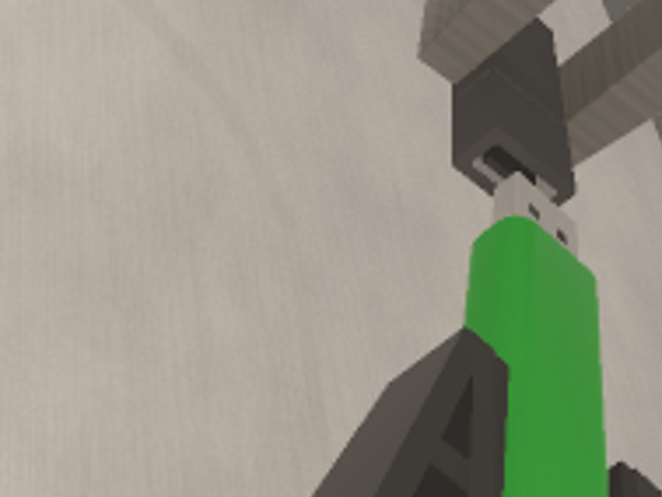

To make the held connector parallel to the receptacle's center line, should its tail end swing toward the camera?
no
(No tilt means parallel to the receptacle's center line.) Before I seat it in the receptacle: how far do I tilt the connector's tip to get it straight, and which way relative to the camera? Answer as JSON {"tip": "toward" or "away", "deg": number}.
{"tip": "toward", "deg": 5}
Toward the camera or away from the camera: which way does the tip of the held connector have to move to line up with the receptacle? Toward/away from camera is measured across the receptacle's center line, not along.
toward
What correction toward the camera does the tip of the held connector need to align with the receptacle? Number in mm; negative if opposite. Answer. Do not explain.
3.2
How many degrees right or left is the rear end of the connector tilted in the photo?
4° left.
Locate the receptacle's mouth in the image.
(514, 178)
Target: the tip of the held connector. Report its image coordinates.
(535, 206)
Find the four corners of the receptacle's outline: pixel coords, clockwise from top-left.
(470, 163), (496, 143), (558, 192), (532, 212)
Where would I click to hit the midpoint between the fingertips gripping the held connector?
(527, 438)
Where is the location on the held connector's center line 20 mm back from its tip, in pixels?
(533, 311)
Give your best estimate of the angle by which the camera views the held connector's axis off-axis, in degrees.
37
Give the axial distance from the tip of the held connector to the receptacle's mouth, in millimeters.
2.3
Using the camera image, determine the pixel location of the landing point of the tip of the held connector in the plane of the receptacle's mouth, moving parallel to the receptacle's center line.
(534, 194)
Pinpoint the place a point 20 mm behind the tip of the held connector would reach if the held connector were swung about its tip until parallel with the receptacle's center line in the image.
(547, 322)
